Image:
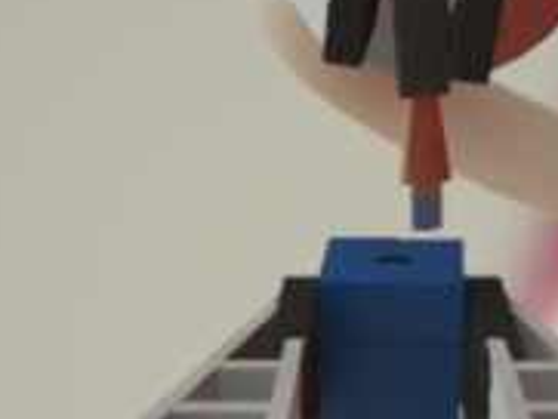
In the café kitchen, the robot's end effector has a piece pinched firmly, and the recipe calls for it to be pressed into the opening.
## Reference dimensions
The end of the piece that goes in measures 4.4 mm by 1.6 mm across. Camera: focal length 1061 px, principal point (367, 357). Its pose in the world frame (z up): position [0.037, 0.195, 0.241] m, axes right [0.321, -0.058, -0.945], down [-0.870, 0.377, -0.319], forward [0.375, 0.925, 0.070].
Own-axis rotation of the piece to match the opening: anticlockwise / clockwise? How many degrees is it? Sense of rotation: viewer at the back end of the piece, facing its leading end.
Can't tell exactly from this view: probably between 41° clockwise and 3° anticlockwise. A closer look or another angle would help.

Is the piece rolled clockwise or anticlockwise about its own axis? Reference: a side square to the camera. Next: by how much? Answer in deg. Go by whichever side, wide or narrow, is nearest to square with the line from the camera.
Unclear from this view: somewhere between 7° clockwise and 37° anticlockwise. A closer look or another angle would help.

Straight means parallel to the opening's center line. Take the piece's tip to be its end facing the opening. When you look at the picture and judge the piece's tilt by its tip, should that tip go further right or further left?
The tip should go further left.

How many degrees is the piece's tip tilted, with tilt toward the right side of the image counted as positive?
3°

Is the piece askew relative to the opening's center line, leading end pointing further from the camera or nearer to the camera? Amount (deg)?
0°

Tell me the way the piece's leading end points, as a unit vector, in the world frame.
[-0.58, 0.76, -0.30]

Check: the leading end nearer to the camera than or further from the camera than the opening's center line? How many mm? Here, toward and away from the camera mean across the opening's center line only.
Further, 7.8 mm

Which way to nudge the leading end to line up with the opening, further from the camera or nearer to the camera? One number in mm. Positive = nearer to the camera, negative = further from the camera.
7.8

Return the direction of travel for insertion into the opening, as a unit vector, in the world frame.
[-0.60, 0.76, -0.26]

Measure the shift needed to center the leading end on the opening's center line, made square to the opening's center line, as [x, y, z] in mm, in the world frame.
[-7.1, -4.6, 2.7]

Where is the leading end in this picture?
(426, 228)

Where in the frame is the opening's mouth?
(393, 259)

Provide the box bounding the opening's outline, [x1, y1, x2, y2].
[375, 256, 411, 262]

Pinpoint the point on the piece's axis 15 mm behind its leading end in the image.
(423, 117)

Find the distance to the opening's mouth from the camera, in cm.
13.6 cm

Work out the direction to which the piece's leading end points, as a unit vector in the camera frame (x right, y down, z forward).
[0.05, 0.89, 0.46]

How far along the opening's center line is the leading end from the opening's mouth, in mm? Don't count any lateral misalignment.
1.3 mm

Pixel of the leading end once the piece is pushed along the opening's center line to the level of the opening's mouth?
(426, 237)
